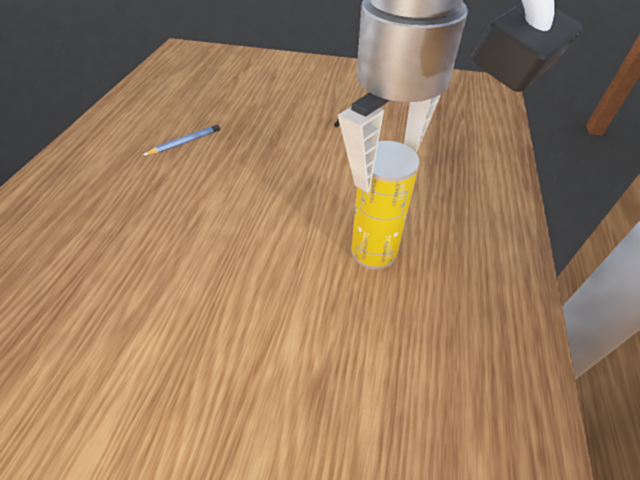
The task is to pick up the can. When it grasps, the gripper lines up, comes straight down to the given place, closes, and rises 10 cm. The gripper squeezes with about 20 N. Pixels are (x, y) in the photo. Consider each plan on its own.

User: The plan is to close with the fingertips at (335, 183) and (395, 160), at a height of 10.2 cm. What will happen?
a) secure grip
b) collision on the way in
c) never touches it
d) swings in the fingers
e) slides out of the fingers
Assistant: e

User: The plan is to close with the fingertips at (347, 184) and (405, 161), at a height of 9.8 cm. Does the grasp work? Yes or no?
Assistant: No

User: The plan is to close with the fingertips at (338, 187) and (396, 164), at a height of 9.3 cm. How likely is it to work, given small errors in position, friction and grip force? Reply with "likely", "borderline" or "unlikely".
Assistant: unlikely

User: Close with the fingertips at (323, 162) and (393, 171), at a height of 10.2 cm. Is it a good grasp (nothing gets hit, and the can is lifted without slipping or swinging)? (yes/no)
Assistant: no

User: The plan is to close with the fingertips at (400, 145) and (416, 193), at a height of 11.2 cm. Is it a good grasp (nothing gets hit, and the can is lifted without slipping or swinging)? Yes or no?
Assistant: No
